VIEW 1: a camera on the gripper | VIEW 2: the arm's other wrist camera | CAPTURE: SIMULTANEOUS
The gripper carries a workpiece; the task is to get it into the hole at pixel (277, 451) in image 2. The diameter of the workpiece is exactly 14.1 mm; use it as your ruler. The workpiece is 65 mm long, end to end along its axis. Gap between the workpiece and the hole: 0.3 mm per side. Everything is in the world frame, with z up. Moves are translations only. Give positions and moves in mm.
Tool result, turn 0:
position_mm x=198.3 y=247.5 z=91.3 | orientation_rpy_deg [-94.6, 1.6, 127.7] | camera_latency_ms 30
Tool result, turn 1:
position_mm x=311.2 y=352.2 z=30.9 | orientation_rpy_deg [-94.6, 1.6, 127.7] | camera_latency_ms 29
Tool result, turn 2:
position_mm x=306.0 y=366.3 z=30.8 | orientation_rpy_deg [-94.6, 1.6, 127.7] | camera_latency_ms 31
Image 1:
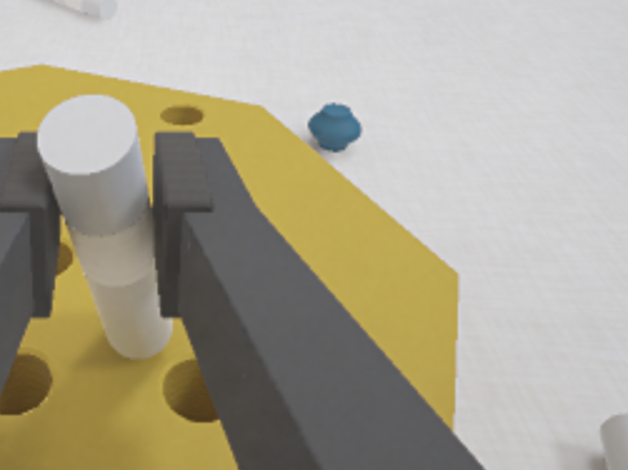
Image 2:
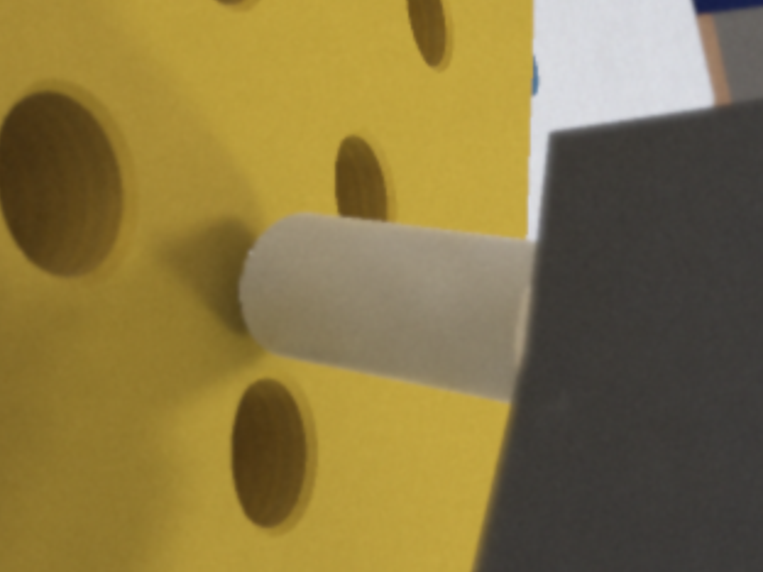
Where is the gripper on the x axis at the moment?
306.0 mm
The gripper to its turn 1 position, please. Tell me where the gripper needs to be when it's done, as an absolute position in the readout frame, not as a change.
x=311.2 y=352.2 z=30.9
